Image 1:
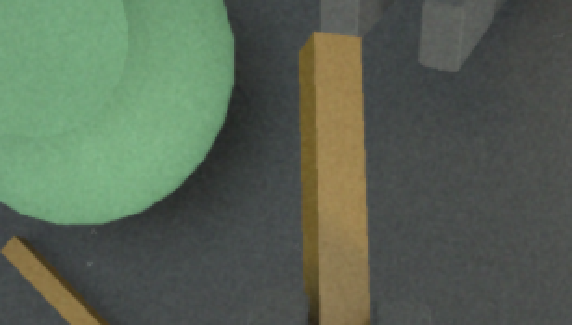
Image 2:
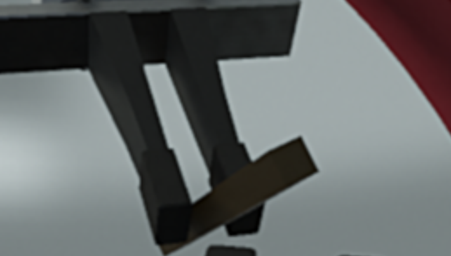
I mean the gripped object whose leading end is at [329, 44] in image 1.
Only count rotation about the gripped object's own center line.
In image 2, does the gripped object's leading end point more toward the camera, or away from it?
Toward

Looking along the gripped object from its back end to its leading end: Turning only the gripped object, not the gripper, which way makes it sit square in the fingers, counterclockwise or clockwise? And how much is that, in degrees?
Counterclockwise, 19°

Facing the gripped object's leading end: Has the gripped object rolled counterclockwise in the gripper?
Yes

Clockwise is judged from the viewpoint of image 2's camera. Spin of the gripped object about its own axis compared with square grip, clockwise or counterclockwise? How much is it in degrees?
Counterclockwise, 19°

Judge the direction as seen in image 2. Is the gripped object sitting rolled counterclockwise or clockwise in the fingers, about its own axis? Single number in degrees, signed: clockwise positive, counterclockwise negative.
-19
